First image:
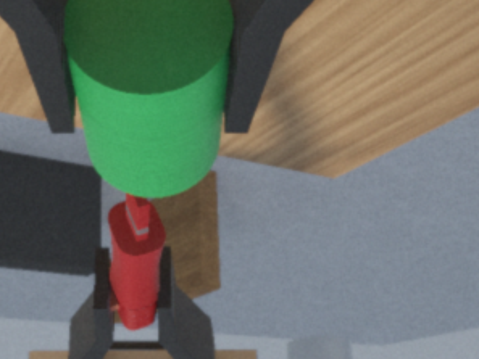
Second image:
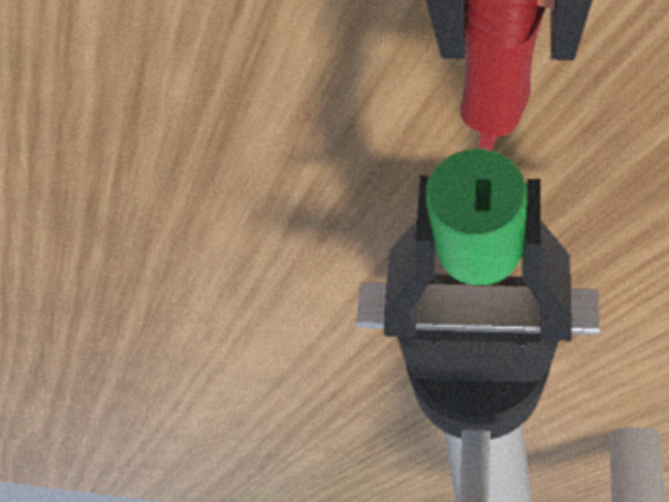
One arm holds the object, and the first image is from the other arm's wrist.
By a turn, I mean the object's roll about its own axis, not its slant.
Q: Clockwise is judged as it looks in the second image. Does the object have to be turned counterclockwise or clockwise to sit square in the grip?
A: Counterclockwise

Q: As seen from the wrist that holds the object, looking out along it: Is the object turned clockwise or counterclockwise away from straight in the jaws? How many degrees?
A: 21° clockwise

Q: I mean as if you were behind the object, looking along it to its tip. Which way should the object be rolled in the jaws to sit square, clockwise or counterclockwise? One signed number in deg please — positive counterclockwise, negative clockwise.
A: 21
